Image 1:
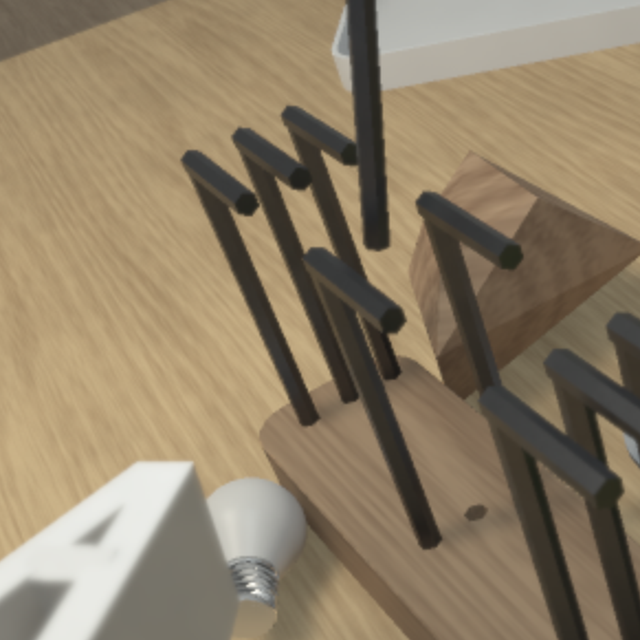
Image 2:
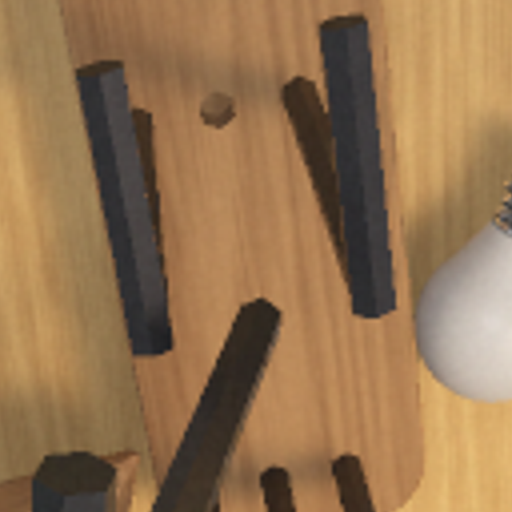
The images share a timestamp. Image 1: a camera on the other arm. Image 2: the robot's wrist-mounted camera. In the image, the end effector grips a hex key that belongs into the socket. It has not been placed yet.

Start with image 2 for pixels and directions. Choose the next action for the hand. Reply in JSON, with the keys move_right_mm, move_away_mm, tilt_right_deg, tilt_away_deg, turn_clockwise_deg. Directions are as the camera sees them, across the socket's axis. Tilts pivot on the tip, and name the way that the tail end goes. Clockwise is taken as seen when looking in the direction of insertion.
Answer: {"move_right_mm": 0.1, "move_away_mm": -3.3, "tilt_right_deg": 16, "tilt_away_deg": 1, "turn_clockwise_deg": -14}
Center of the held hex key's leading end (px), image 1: (377, 246)
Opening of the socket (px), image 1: (476, 512)
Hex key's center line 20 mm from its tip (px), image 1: (370, 148)
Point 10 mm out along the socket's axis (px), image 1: (465, 481)
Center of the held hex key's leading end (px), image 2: (261, 318)
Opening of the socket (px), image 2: (217, 110)
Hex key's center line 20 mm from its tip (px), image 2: (227, 400)
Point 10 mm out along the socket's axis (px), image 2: (221, 129)
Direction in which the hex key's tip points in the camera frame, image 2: [0.23, -0.57, 0.79]
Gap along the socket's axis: 71.8 mm
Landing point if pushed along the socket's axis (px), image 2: (221, 131)
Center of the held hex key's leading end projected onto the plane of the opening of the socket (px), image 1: (468, 505)
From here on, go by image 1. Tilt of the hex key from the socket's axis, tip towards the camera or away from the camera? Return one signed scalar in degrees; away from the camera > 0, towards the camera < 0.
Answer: -5
